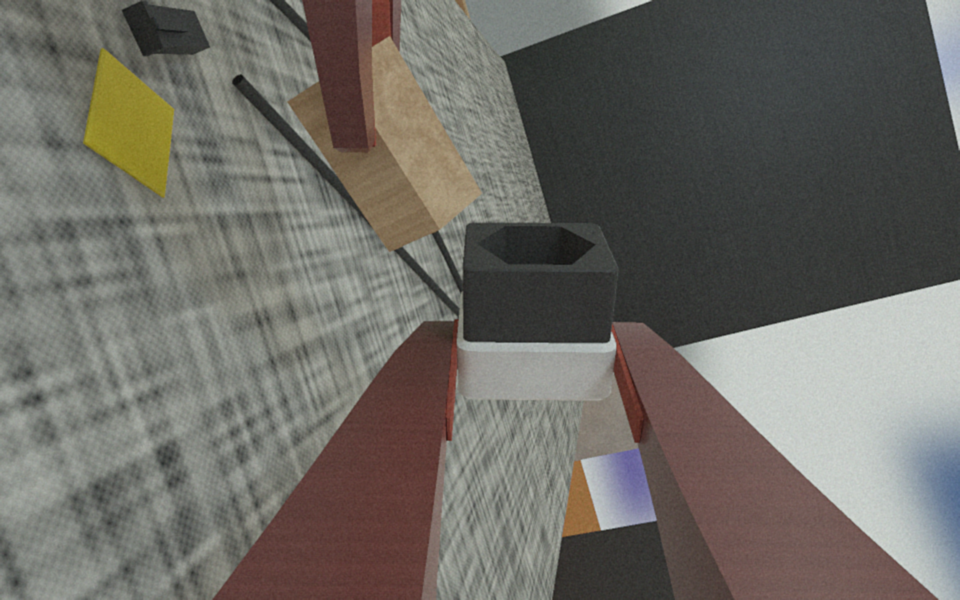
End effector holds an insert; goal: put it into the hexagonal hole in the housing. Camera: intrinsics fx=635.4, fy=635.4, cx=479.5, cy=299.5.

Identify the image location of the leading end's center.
[431, 216]
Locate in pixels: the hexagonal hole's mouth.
[536, 243]
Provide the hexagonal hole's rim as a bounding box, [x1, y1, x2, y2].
[480, 225, 593, 264]
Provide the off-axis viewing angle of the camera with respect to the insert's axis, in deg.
77°
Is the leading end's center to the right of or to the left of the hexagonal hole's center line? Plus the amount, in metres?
Left, 0.026 m
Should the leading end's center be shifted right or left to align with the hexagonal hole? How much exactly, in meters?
Right, 0.026 m
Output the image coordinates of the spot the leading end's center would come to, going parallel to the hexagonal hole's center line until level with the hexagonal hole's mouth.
[432, 244]
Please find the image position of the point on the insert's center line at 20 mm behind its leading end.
[385, 144]
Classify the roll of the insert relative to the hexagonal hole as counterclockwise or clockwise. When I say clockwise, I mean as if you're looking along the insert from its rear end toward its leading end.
Clockwise
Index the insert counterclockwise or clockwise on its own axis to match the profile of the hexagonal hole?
Counterclockwise
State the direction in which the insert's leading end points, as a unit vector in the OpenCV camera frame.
[0.50, 0.78, 0.38]
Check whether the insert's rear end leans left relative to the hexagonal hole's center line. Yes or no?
Yes
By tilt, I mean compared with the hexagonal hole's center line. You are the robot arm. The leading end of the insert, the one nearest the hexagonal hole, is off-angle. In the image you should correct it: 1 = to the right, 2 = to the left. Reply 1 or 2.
2
